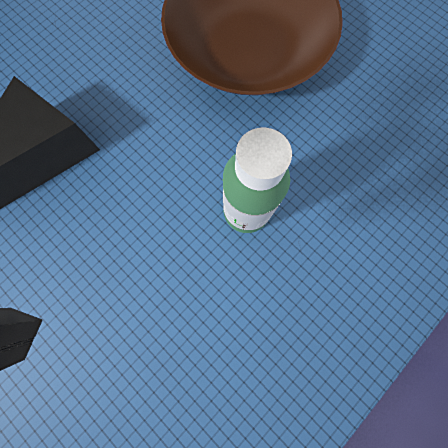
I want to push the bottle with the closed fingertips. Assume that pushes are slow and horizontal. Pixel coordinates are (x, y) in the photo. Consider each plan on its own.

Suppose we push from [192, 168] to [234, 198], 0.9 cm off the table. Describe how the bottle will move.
It slides along, and stays upright.

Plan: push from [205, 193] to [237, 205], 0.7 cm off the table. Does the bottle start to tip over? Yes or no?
No
